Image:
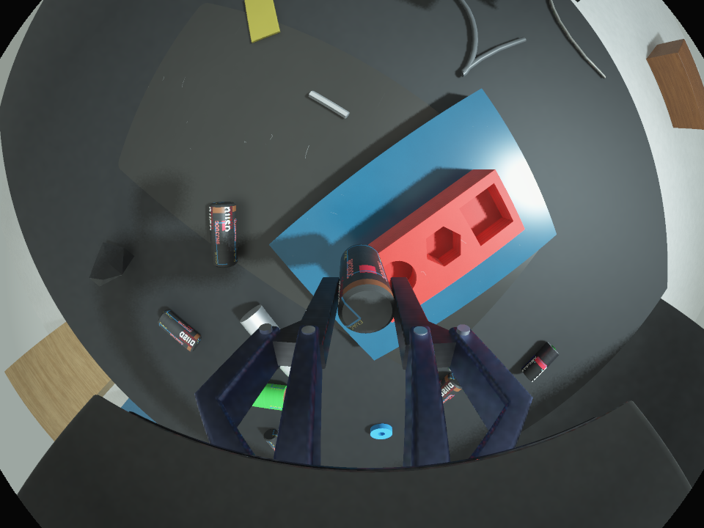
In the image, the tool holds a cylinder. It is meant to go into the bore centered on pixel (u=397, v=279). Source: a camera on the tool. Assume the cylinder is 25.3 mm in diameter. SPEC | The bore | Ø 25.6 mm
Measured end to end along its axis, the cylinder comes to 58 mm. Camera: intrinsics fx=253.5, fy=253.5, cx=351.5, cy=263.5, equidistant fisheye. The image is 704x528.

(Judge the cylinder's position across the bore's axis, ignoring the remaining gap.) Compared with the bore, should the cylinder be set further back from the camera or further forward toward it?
Further back
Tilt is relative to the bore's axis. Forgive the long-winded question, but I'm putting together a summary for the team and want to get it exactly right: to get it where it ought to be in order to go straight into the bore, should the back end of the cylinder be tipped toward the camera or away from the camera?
Toward
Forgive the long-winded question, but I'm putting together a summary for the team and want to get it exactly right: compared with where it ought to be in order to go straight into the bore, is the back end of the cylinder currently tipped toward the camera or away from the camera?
Away
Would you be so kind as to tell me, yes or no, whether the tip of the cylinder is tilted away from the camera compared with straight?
No
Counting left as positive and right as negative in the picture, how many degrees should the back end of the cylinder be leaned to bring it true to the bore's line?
3.5°
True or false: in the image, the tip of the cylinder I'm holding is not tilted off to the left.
False
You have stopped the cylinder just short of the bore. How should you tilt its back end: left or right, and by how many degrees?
Left, 3.5°
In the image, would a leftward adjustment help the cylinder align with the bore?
No
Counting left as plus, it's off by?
22.2 mm
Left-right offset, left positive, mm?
22.2 mm
